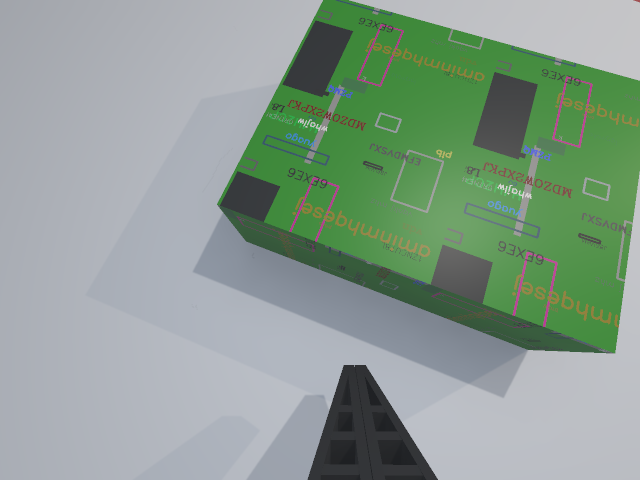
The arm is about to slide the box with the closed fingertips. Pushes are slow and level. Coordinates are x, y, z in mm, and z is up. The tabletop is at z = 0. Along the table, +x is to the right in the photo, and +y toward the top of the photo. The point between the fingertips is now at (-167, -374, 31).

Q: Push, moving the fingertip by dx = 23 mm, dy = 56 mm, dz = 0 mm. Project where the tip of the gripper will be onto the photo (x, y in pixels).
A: (408, 225)

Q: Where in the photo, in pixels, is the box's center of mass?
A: (426, 171)

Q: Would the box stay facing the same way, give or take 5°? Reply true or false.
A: true

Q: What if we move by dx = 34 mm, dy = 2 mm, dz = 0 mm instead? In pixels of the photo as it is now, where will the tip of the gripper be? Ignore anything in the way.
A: (453, 372)
